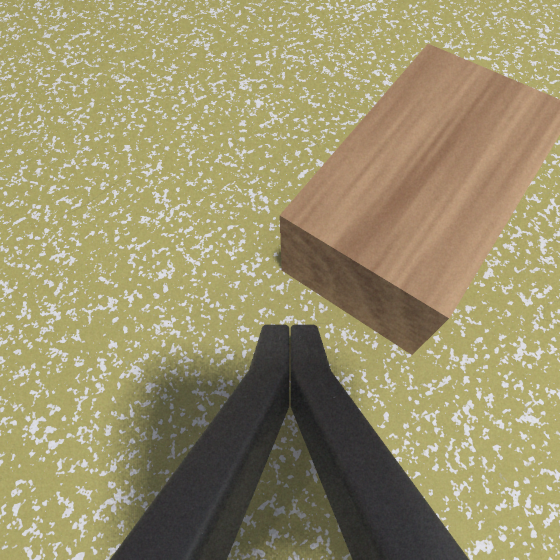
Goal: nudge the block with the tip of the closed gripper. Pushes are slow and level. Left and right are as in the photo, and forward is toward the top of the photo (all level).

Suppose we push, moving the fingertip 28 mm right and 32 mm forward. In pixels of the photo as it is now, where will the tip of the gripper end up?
(377, 244)

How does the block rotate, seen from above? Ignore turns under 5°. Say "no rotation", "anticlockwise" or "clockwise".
no rotation
